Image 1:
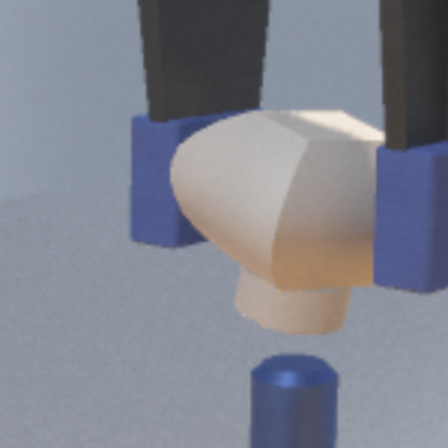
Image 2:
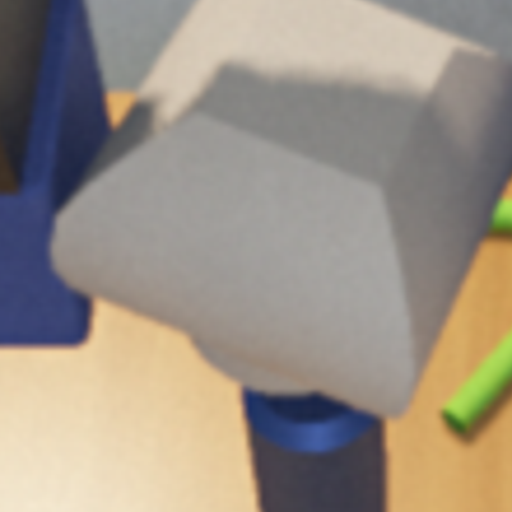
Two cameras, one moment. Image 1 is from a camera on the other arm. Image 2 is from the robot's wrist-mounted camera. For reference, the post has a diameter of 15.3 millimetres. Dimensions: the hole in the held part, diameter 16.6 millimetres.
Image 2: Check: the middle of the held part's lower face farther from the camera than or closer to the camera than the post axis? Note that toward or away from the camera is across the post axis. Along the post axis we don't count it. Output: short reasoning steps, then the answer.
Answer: Image 2: leading end at [277, 314], post at [311, 379]
Image 1: leading end at [289, 313], post at [294, 362]
Let g be the gap along the axis, d the offset away from image 2's camera, and s the offset to the right in image 2
s ≈ -2.8 mm
In image 2 it looks 6.8 mm out along the axis: 0.56 g + 0.83 d + 0.01 s = 6.8
In image 1 it looks 8.7 mm out along the axis: 0.96 g + 0.25 d - 0.13 s = 8.7
Solving: g = 7.9 mm, d = 2.9 mm
So: Farther

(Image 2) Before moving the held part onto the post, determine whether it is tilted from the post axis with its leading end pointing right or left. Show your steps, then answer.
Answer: Leading end at [277, 314]
30 mm back along its center line: [321, 111]
If it were straight, that would be at [253, 107]
The difference has a component of 67.1 px right
At about 11.6 px/mm, that's 67.1 / 11.6 = 5.8 mm
Its top leans asin(5.8 / 30) = 11° that way, so its leading end points left
So: Left
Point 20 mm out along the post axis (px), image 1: [297, 250]
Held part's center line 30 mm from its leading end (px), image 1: [321, 149]
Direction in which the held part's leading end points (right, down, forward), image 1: [-0.19, 0.92, 0.33]
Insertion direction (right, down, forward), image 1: [-0.03, 0.97, 0.24]
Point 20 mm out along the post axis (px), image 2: [300, 259]
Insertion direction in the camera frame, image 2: [0.00, 0.54, 0.84]
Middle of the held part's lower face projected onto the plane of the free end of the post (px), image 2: [282, 359]
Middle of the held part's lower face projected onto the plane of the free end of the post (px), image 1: [288, 356]
